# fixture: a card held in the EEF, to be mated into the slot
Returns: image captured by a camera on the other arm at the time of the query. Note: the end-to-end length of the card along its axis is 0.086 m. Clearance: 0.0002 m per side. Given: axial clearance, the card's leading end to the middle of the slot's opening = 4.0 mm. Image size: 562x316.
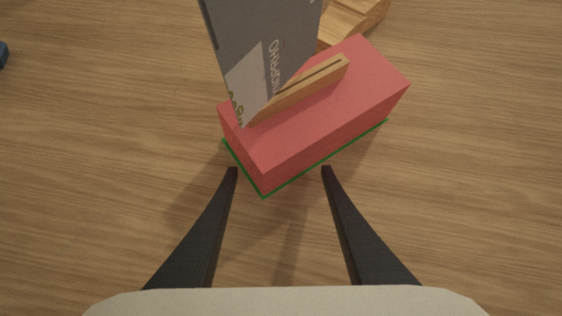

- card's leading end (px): (279, 88)
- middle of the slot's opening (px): (298, 82)
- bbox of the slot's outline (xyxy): [252, 59, 340, 107]
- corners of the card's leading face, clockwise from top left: (312, 53), (313, 54), (244, 127), (242, 126)
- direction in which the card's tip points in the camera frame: [0.02, 0.35, 0.94]
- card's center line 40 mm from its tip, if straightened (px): (284, 14)
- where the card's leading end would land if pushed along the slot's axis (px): (279, 93)

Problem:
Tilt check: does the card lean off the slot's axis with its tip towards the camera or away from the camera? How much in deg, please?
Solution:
away, 3 deg

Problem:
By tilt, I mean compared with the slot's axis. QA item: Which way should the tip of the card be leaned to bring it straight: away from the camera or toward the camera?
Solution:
The tip should be leaned 3° toward the camera.

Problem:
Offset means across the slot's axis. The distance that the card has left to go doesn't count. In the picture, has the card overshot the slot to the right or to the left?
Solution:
It has overshot to the left.

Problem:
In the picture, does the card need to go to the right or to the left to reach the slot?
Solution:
It needs to go to the right.

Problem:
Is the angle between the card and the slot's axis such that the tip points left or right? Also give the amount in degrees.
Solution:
right, 3 deg

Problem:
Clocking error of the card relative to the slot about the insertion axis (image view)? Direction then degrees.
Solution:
CCW 17 deg

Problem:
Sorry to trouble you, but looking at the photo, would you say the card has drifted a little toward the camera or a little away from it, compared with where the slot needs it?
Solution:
toward

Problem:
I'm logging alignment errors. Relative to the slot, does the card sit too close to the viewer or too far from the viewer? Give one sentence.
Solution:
It sits too close to the viewer.
